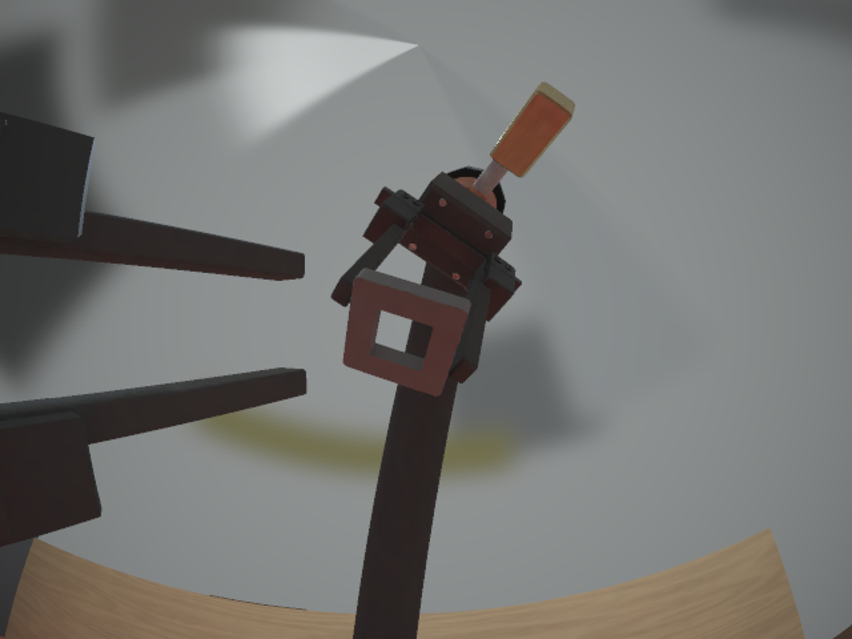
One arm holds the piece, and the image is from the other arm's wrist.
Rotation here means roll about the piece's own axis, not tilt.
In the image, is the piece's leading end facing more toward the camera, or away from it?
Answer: Toward
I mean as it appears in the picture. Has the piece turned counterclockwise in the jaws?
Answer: Yes
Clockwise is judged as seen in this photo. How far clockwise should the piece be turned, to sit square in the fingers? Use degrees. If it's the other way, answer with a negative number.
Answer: 19
